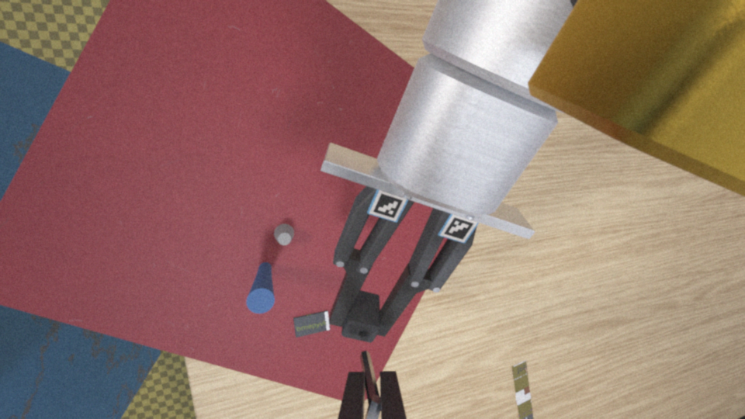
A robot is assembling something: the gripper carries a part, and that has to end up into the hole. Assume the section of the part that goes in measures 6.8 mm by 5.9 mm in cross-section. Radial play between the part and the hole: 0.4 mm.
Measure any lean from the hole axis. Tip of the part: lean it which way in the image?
Right

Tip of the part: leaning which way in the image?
Left

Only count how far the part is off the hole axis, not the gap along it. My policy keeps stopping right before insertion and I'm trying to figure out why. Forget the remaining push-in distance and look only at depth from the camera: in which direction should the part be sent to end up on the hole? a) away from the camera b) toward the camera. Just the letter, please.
b

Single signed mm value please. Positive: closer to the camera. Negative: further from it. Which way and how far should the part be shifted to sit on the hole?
3.7

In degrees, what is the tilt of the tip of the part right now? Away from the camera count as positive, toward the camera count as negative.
+28°

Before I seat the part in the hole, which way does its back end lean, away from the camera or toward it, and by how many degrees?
Toward the camera, by 28 degrees.

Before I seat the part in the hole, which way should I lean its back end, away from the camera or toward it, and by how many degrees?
Away from the camera, by 28 degrees.
